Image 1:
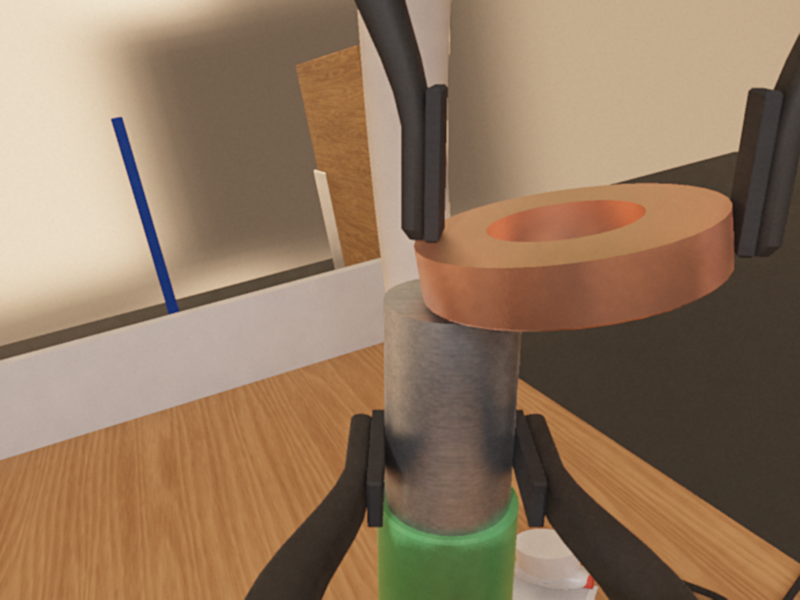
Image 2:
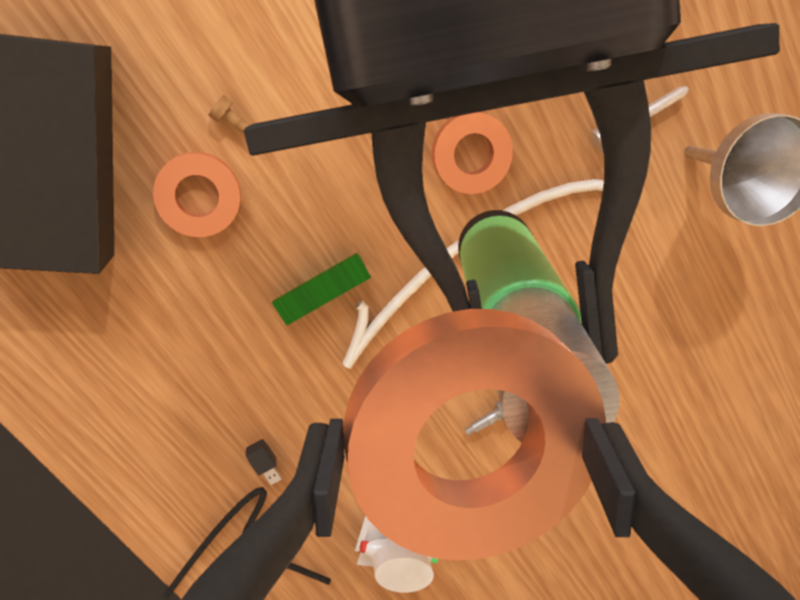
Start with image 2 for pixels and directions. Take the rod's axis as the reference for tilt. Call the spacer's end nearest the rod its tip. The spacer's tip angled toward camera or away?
toward
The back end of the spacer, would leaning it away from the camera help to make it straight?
No
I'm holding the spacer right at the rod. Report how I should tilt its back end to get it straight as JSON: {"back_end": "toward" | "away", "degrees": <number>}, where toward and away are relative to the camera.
{"back_end": "toward", "degrees": 3.2}
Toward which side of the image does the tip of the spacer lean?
Left
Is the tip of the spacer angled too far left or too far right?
Too far left
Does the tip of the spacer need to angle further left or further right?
Further right
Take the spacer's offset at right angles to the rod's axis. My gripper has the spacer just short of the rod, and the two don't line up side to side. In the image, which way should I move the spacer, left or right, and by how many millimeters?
Right, 18.6 mm
